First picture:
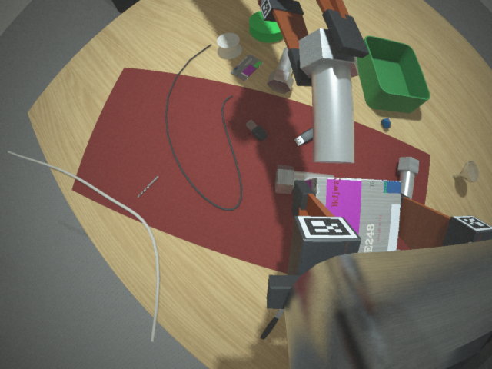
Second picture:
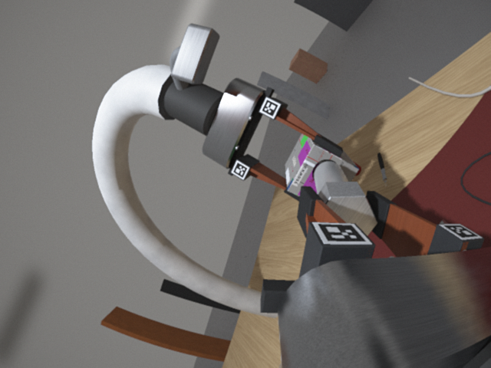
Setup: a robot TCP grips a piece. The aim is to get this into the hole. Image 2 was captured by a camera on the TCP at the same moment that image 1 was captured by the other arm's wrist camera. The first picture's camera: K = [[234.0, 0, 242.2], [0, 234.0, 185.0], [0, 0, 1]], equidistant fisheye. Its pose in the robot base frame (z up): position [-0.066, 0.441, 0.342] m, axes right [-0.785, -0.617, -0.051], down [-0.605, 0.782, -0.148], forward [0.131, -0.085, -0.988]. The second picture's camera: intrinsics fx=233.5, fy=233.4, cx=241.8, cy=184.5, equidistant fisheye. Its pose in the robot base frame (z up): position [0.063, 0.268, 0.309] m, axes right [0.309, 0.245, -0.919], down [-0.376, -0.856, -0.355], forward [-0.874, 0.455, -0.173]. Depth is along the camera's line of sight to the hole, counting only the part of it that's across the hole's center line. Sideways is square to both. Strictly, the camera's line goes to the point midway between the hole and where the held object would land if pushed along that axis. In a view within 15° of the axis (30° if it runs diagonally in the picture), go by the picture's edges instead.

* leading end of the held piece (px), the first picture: [333, 162]
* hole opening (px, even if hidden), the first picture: [335, 180]
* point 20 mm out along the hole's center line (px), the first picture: [335, 148]
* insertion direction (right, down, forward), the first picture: [-0.04, 1.00, -0.02]
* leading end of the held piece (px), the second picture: [328, 175]
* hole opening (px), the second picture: [326, 173]
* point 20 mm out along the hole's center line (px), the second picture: [330, 182]
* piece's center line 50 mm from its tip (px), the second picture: [337, 200]
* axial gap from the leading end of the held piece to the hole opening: 11 mm
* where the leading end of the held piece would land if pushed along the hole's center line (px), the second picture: [326, 170]
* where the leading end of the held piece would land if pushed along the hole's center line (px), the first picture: [333, 180]
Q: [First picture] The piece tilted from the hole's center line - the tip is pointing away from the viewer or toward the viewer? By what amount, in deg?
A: away, 5°
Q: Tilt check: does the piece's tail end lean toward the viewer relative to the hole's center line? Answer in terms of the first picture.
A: yes
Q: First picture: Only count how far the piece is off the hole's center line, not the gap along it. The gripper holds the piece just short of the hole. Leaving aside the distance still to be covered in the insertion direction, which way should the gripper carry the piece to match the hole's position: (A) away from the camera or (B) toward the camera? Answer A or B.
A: A
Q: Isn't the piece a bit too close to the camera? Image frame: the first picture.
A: Yes
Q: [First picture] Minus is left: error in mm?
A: -1 mm
